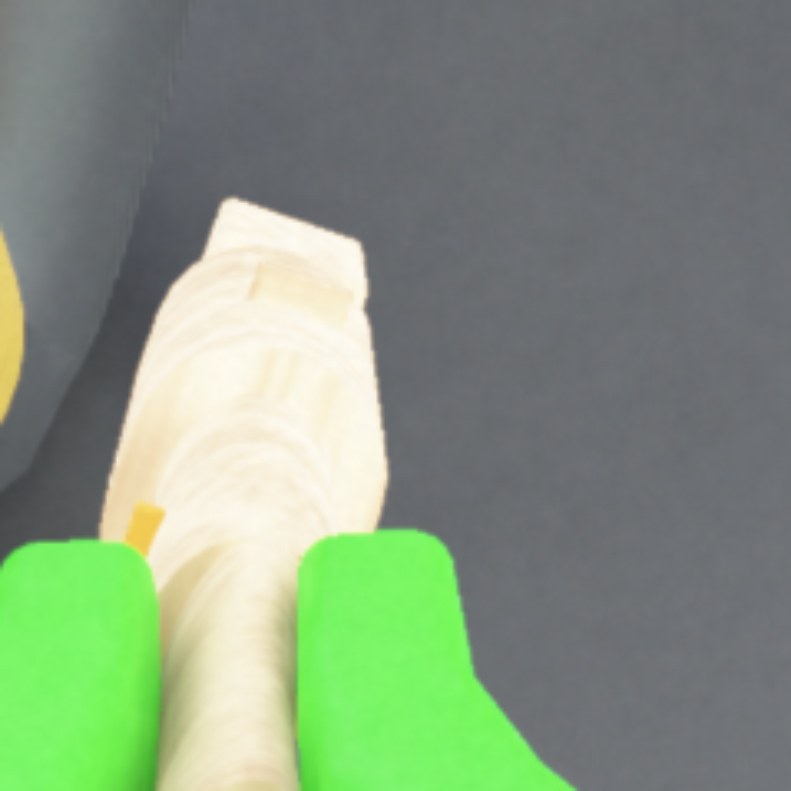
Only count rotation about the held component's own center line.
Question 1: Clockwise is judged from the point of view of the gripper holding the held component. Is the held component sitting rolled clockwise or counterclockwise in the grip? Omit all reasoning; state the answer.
Clockwise
